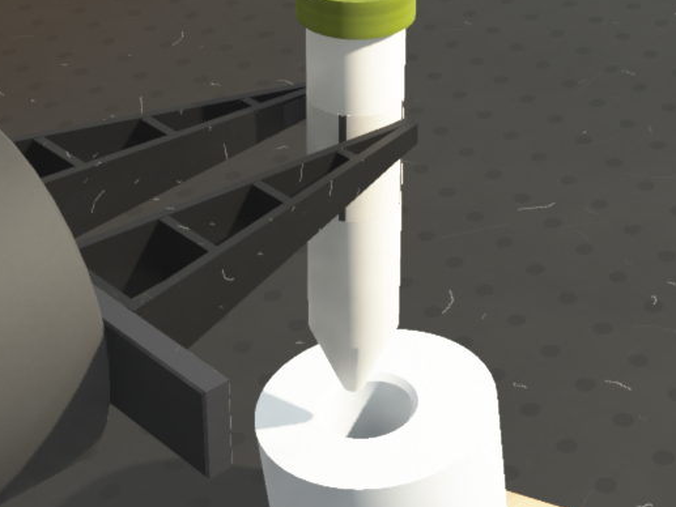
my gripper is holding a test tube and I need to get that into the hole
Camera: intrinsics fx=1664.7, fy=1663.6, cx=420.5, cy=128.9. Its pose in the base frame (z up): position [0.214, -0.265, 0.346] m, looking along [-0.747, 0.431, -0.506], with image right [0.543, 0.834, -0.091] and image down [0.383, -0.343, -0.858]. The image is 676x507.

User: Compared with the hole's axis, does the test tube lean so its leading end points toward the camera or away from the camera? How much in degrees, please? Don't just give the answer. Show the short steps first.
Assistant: Leading end at (352, 384)
50 mm back along its center line: (354, 221)
If it were straight, that would be at (329, 224)
The difference has a component of 1.0 px away from the camera
At about 2.26 px/mm, that's 1.0 / 2.26 = 0.4 mm
Its tail end leans asin(0.4 / 50) = 0° that way
So: 0 degrees

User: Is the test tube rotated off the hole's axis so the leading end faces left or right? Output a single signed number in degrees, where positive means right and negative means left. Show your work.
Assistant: Leading end at (352, 384)
50 mm back along its center line: (354, 221)
If it were straight, that would be at (329, 224)
The difference has a component of 24.5 px right
At about 4.11 px/mm, that's 24.5 / 4.11 = 6.0 mm
Its tail end leans asin(6.0 / 50) = 7° that way, so its leading end points left
So: -7

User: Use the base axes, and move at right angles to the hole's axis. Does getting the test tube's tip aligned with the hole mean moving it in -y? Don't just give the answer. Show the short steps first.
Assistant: Move right ≈ 3.0 mm, along [0.44, 0.90, 0.00]
Move away from the camera ≈ 6.2 mm, along [-0.90, 0.44, 0.00]
y: 3.0 × 0.9 + 6.2 × 0.44 = 5.4 mm
So: No

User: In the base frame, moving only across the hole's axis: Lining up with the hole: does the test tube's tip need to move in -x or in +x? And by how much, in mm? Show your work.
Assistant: Move right ≈ 3.0 mm, along [0.44, 0.90, 0.00]
Move away from the camera ≈ 6.2 mm, along [-0.90, 0.44, 0.00]
x: 3.0 × 0.44 + 6.2 × -0.9 = -4.3 mm
So: -x, 4.3 mm

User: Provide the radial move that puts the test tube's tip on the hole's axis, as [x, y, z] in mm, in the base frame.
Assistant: [-4.3, 5.4, 0.0]

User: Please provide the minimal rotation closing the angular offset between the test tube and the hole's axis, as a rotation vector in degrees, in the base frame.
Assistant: [6, -3, 0]

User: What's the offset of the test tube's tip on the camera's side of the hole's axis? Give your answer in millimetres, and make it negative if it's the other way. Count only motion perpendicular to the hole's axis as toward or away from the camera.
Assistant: 6.2

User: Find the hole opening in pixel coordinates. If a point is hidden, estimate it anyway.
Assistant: (367, 404)

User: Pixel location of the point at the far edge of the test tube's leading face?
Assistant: (351, 378)

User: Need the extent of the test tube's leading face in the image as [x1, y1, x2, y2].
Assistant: [342, 378, 363, 391]

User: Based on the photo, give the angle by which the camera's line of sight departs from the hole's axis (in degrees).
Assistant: 50 degrees

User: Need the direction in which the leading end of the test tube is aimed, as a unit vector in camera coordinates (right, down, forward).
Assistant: [-0.03, 0.87, 0.49]

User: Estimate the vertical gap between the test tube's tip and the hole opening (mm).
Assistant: 12.2 mm

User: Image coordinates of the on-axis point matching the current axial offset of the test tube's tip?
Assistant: (362, 368)

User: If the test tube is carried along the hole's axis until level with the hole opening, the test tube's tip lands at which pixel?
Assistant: (358, 421)
